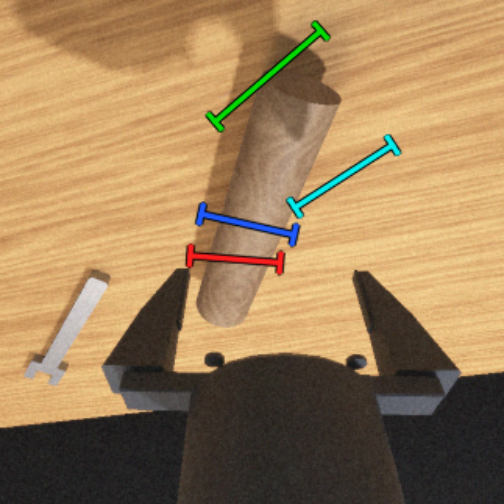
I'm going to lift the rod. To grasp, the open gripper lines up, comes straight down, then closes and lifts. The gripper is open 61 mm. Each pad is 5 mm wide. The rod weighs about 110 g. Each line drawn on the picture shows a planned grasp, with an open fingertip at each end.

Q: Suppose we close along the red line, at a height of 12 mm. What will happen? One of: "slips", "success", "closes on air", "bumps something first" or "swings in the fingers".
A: success
